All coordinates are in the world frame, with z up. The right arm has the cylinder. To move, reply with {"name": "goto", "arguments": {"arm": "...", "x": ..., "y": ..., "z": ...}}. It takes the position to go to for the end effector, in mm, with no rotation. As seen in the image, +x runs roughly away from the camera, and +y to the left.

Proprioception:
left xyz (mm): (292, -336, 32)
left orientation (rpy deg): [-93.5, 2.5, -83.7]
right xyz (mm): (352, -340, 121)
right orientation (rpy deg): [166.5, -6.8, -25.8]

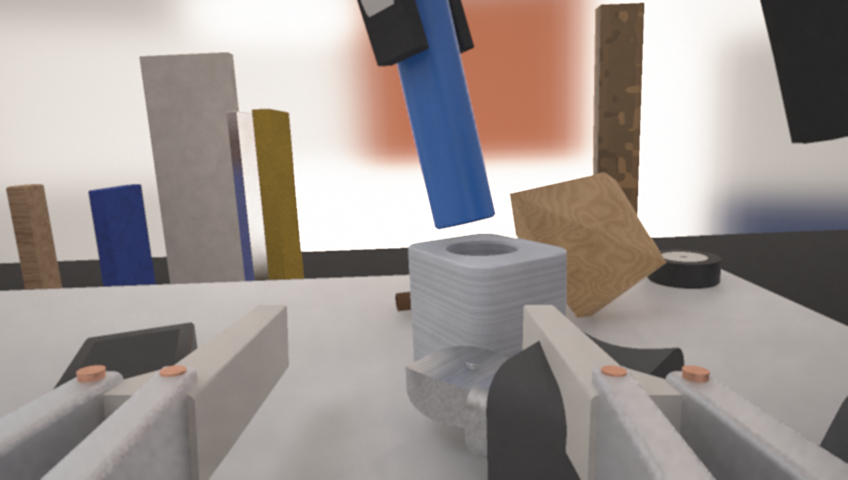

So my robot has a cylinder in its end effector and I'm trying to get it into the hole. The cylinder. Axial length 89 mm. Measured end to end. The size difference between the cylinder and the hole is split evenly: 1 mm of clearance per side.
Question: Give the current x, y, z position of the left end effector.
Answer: (292, -336, 32)
